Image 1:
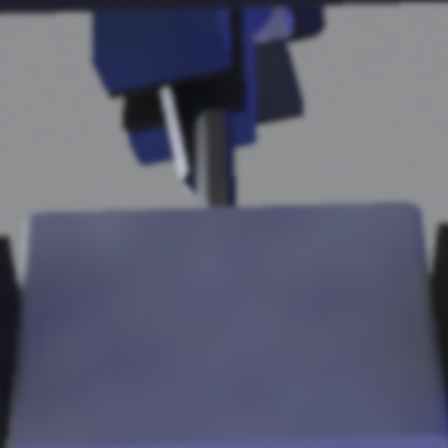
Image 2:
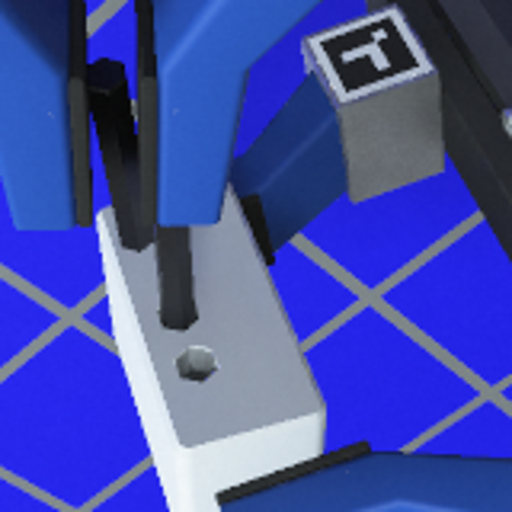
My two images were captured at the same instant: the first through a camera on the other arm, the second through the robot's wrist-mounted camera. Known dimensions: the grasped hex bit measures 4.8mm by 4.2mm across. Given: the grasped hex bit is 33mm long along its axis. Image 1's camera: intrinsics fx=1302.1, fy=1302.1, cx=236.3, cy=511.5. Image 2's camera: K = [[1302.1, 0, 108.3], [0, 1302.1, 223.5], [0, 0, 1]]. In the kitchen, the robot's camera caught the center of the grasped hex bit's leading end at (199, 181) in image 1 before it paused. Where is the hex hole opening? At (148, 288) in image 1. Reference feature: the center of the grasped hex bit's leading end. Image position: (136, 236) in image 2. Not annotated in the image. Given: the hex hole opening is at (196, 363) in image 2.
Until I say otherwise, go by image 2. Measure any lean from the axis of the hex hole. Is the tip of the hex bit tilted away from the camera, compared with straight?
Yes
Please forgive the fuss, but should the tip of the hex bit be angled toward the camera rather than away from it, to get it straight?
Yes
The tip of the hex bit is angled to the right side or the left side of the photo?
It is angled to the right side.
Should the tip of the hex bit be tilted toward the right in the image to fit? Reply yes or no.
no
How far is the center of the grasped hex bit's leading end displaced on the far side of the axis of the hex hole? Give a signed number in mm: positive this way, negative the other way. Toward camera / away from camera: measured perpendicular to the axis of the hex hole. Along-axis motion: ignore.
4.9
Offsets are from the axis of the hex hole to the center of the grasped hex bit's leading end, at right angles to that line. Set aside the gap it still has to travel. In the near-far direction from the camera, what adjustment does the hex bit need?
Move it nearer the camera.
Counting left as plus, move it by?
-5.9 mm
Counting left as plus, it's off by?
5.9 mm
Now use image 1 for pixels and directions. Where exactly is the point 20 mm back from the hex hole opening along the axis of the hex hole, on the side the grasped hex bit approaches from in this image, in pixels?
(149, 164)
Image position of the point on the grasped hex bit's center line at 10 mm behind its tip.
(187, 130)
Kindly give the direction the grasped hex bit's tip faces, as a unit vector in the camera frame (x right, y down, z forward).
[0.17, 0.82, -0.55]
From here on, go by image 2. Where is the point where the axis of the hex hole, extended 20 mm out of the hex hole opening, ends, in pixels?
(189, 272)
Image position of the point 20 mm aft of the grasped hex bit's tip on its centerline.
(118, 145)
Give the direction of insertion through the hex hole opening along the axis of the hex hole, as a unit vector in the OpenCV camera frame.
[0.09, 0.63, 0.77]
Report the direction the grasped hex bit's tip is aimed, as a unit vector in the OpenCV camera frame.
[0.12, 0.50, 0.86]
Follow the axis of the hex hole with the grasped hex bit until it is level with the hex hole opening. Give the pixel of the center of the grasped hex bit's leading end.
(148, 336)
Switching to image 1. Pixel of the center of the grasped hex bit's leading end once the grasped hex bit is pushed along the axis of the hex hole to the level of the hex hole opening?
(201, 313)
